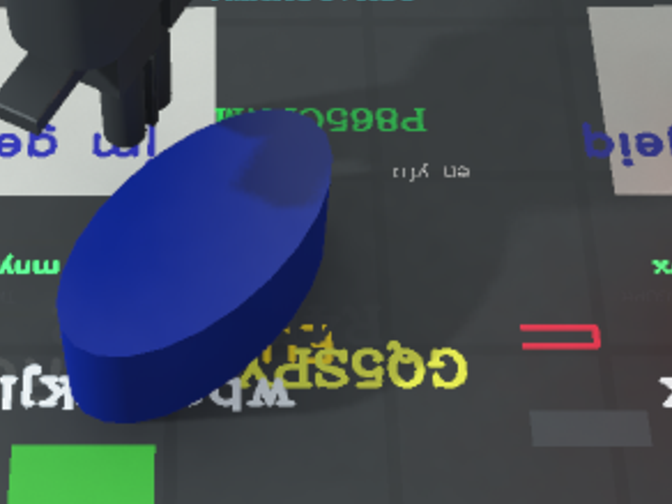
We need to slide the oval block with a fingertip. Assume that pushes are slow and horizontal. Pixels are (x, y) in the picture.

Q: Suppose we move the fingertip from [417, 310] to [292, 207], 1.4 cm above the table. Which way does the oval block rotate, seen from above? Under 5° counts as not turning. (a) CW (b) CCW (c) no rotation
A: b
